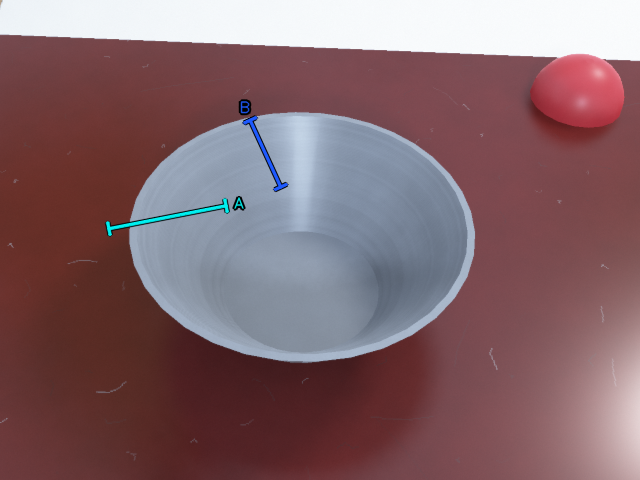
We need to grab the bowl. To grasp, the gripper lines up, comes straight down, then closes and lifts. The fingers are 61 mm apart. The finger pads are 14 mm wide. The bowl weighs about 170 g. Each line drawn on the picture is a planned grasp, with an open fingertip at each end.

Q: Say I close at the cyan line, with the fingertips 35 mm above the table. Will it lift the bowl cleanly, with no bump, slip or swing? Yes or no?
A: No
